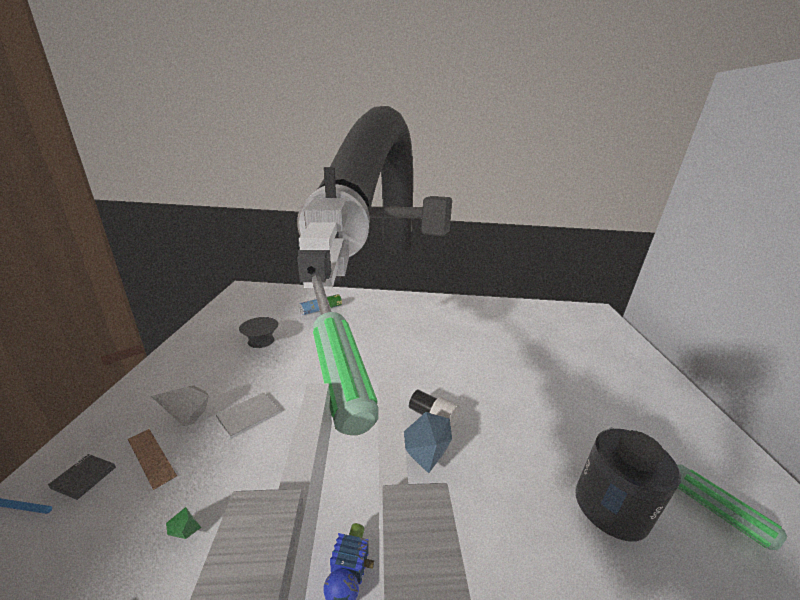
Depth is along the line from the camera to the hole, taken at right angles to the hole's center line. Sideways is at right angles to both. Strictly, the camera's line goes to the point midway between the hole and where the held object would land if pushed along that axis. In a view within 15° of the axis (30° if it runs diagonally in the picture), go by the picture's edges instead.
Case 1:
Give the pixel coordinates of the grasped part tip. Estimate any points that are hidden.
[315, 278]
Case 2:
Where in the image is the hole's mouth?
[311, 270]
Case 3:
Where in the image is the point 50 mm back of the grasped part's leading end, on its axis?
[326, 314]
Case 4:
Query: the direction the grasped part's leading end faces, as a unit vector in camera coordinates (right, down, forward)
[-0.33, -0.49, 0.81]
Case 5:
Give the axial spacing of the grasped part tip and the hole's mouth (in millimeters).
7.1 mm
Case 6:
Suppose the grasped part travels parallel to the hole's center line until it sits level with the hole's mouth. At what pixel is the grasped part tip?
[317, 275]
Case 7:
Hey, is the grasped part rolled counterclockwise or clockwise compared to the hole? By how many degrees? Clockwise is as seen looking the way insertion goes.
Unclear from this view: probably between 9 degrees clockwise and 20 degrees counterclockwise. A closer look or another angle would help.
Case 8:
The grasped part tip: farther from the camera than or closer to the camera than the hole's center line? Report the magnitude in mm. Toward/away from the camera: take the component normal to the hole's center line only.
Farther, 1.8 mm
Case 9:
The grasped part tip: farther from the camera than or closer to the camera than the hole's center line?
Farther
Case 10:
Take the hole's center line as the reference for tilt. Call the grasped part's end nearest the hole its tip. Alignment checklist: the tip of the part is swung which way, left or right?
left
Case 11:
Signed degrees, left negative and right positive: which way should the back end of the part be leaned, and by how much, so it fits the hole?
-16°
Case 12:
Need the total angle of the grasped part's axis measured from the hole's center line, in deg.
17 degrees
